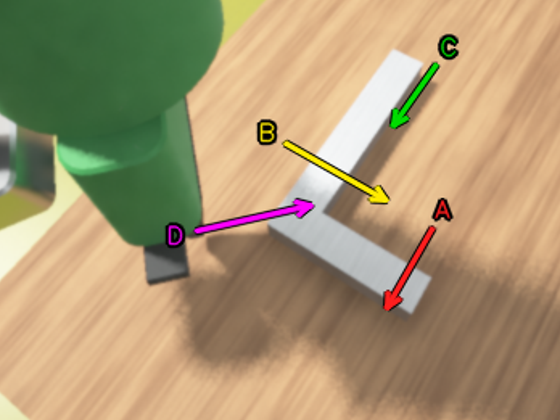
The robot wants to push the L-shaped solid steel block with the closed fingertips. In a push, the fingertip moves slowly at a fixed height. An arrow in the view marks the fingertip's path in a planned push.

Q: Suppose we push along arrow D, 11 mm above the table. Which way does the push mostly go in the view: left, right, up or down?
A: right

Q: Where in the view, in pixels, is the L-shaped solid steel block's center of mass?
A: (353, 180)

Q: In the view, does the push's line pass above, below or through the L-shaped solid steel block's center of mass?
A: Below it

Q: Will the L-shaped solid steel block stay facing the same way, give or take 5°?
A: No
